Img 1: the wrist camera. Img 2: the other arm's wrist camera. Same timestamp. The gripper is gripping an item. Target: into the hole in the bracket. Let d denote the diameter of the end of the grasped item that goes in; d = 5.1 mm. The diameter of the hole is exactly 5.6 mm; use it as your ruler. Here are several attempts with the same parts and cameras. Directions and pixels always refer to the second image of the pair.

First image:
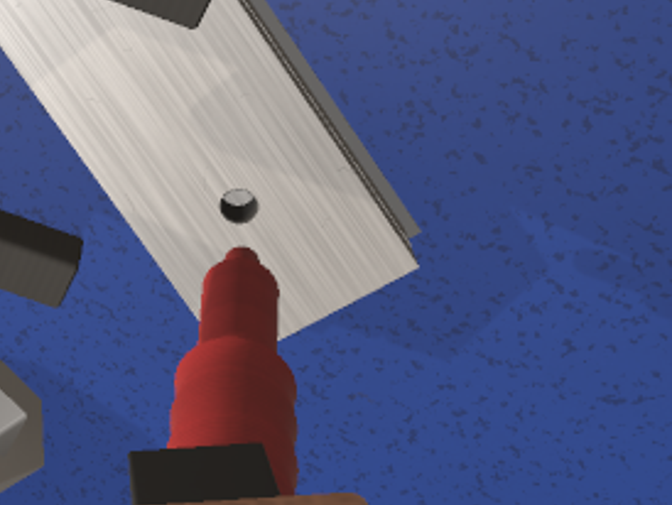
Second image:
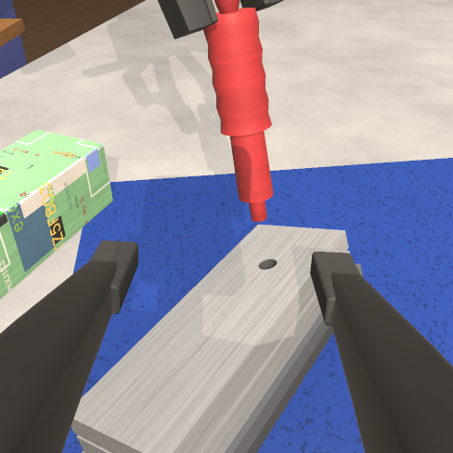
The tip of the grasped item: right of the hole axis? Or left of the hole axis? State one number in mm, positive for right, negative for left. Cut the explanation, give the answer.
1.3

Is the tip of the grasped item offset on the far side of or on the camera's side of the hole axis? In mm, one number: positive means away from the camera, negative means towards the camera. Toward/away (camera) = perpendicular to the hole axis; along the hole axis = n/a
0.5

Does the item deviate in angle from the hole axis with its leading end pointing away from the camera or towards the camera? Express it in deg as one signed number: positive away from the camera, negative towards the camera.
1

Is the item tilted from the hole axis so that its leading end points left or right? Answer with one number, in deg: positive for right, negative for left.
-6

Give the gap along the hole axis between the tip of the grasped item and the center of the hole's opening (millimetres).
16.5

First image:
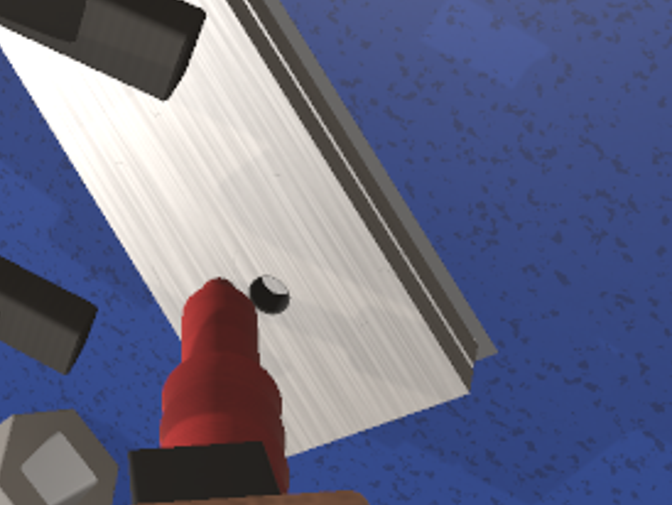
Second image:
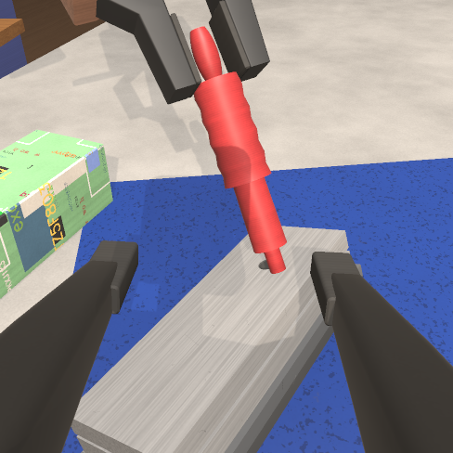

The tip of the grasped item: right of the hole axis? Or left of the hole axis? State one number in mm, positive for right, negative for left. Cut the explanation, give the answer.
2.7

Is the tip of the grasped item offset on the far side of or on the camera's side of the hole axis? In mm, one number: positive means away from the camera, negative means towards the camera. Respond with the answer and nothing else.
-6.9

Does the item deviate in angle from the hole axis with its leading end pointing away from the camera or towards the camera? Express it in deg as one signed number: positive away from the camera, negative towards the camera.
-16

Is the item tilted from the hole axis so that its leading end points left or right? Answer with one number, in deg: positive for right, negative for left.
3

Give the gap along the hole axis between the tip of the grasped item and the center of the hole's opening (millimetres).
0.8

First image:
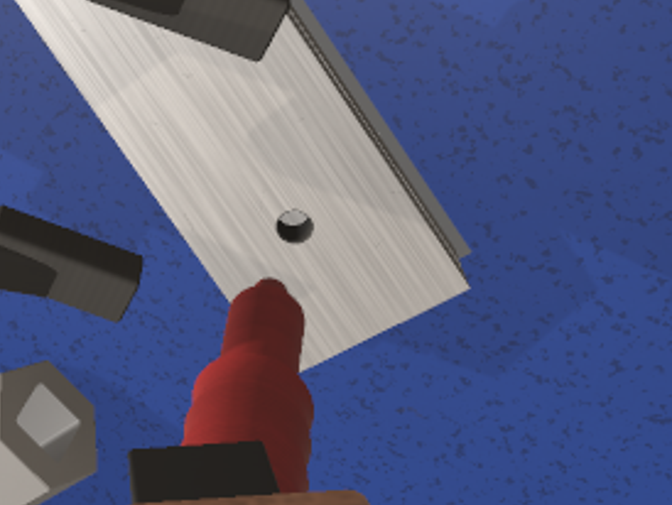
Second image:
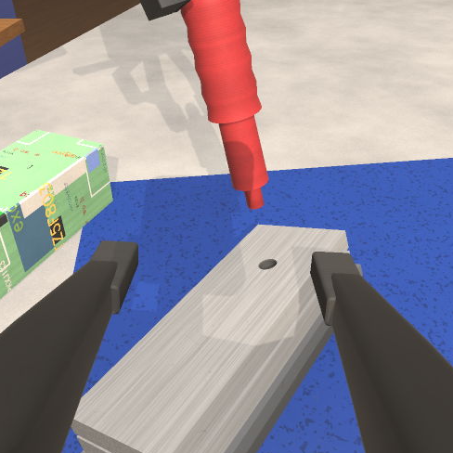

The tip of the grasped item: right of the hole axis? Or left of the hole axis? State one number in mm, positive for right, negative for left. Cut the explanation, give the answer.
1.4

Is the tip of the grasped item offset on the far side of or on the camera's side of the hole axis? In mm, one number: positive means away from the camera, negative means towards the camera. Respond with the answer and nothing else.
-4.1

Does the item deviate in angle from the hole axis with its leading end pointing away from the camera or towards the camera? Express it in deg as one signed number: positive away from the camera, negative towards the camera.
5

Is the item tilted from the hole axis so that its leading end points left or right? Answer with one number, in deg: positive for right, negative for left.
-2

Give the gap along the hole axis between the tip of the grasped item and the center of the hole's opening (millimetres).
23.3

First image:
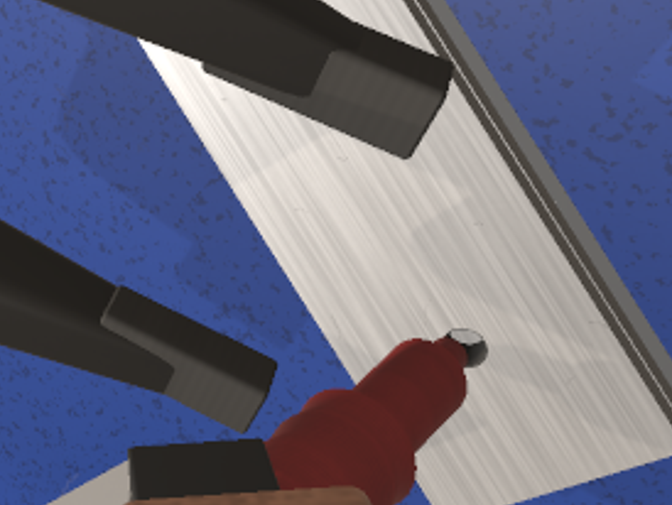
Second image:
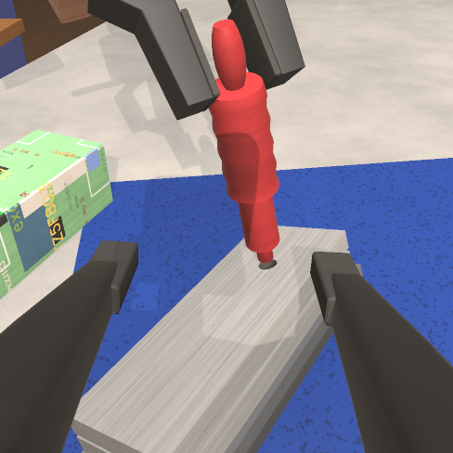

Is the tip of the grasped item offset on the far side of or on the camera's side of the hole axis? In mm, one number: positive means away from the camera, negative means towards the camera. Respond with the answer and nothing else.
-1.8

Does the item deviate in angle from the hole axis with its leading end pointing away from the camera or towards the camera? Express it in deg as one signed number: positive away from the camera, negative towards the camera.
17

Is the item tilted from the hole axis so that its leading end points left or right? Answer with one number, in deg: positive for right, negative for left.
-4

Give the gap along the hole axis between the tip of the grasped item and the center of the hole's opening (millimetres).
3.6
